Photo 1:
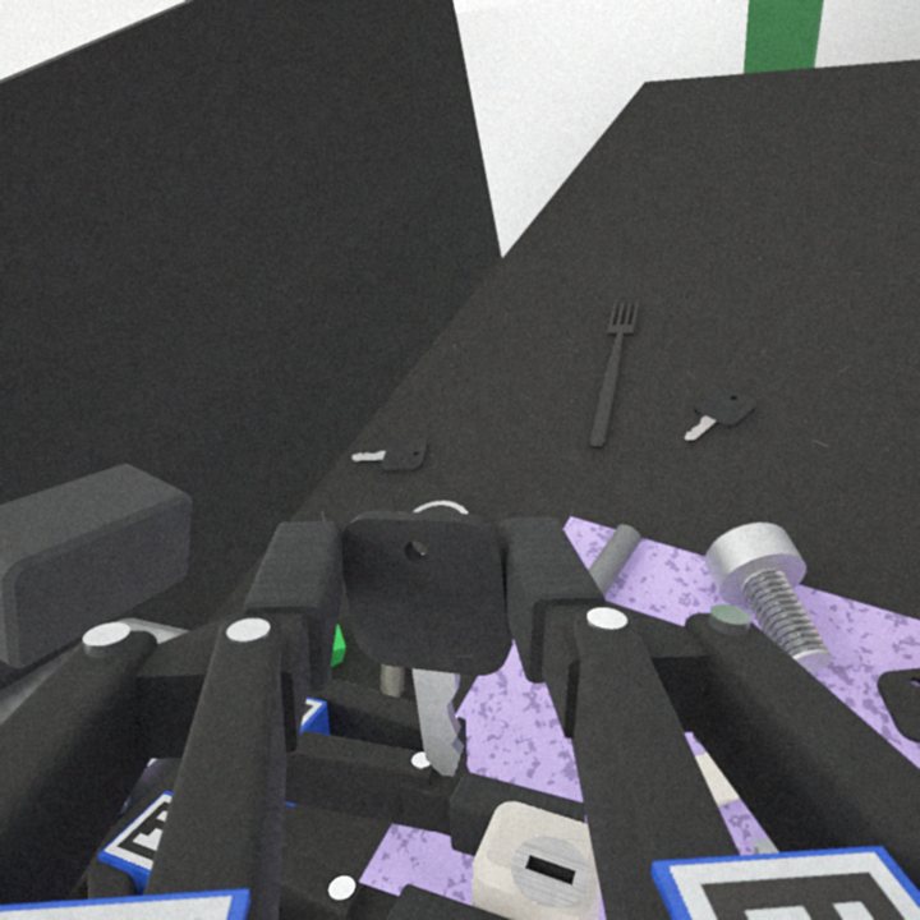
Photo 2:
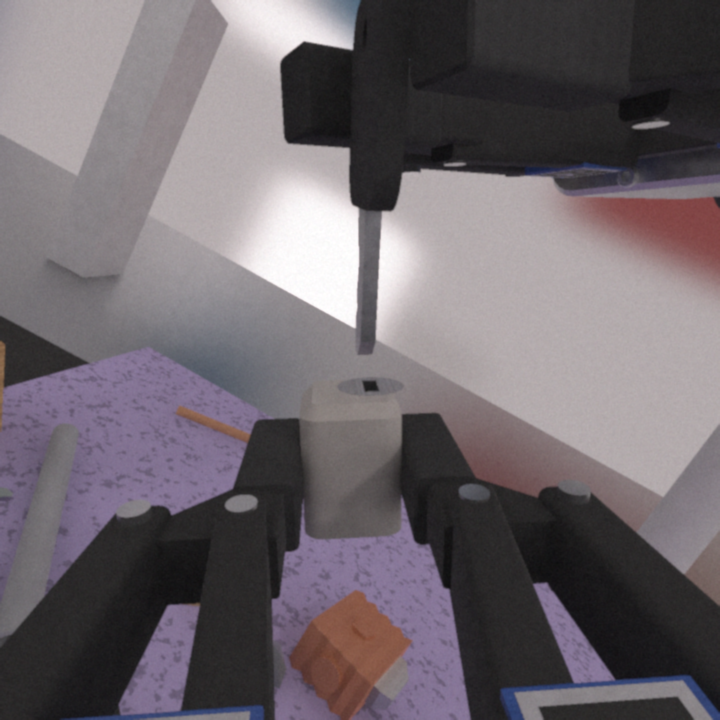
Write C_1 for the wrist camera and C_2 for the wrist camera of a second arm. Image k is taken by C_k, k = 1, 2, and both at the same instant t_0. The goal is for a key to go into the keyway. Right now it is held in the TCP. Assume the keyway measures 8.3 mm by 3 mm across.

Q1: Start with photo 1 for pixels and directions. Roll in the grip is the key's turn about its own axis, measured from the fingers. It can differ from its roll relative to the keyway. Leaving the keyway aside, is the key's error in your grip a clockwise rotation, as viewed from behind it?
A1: Yes
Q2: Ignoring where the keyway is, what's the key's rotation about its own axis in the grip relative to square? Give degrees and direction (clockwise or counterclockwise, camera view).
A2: 23° clockwise
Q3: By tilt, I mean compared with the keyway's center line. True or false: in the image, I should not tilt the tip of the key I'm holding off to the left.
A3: False
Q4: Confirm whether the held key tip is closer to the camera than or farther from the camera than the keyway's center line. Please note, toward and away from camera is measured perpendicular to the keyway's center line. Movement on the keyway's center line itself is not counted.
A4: farther
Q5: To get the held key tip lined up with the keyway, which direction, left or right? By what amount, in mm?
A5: 18.7 mm right
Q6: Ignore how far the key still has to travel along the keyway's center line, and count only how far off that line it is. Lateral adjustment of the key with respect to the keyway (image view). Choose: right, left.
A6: Right
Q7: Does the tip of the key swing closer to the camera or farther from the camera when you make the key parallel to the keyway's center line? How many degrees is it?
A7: 1° closer
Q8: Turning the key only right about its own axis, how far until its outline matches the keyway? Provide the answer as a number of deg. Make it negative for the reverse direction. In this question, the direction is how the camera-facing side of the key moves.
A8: -4
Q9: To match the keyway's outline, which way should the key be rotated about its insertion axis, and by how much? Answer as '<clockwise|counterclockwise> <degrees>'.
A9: clockwise 4
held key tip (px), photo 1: (449, 770)
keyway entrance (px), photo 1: (550, 869)
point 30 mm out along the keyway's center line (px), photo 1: (561, 726)
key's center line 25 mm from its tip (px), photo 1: (433, 653)
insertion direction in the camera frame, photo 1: [-0.02, 0.95, 0.30]
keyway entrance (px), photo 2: (370, 386)
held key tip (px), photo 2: (363, 352)
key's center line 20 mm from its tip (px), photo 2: (369, 226)
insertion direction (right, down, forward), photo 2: [0.02, 0.97, 0.23]
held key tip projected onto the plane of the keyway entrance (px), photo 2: (364, 419)
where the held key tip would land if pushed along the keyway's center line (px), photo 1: (448, 820)
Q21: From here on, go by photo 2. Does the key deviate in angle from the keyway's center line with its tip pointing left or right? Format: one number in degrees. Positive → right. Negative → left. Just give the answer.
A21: -3
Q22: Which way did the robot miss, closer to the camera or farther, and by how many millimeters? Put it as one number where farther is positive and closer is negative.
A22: -20.5 mm
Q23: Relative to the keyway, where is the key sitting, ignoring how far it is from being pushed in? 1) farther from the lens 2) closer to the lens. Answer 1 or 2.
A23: 2
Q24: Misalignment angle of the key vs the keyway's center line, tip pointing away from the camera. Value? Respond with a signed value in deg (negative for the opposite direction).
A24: +6
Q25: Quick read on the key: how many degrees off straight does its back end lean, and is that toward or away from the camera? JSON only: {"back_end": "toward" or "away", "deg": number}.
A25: {"back_end": "toward", "deg": 6}
